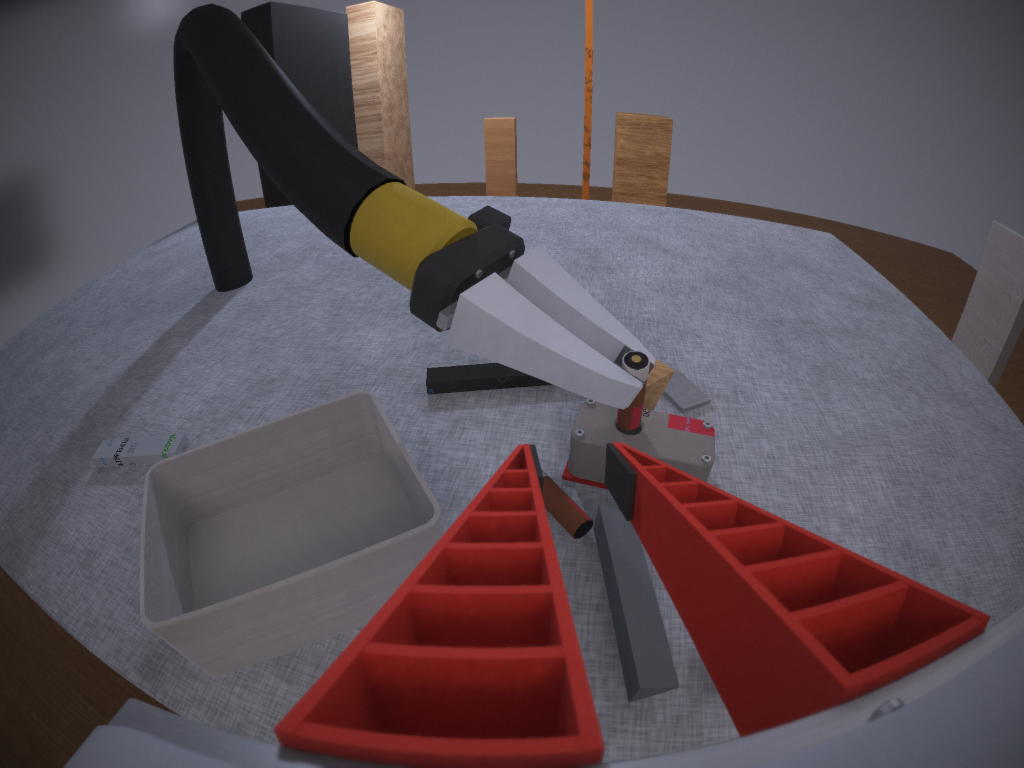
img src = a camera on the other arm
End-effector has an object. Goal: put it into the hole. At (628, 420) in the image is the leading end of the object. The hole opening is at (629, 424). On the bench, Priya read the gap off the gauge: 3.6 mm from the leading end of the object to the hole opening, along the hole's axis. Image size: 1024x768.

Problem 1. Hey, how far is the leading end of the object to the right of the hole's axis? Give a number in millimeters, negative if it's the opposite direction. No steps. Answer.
-0.8

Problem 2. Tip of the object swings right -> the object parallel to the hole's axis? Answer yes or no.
no

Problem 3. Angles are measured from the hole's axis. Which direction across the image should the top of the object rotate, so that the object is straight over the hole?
Right

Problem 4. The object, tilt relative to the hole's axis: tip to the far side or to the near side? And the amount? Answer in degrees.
far side, 13°

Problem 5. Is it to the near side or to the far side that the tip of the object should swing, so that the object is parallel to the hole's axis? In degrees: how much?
near side, 13°
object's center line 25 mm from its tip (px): (632, 392)
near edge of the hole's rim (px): (627, 433)
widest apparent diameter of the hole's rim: 26 px
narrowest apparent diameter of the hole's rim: 17 px
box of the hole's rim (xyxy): [616, 416, 642, 433]
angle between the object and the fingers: 71°
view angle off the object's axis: 38°
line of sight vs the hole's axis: 50°
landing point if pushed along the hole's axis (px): (627, 425)
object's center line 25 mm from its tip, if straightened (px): (634, 386)
